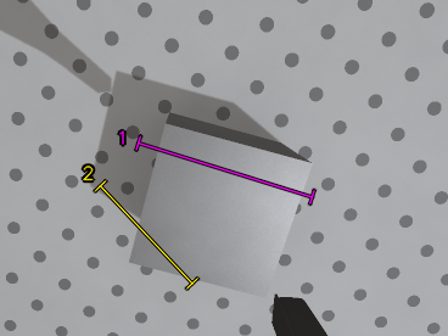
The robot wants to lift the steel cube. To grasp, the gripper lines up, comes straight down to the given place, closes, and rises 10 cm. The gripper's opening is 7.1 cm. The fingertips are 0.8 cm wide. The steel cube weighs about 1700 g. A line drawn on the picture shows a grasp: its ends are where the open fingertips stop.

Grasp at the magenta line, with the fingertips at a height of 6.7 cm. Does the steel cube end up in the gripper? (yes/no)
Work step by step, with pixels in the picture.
Open fingertips: [138, 143] and [312, 197]
Way in: clear.
Between the pads: nothing. They close 0.6 cm short of it.
Answer: no
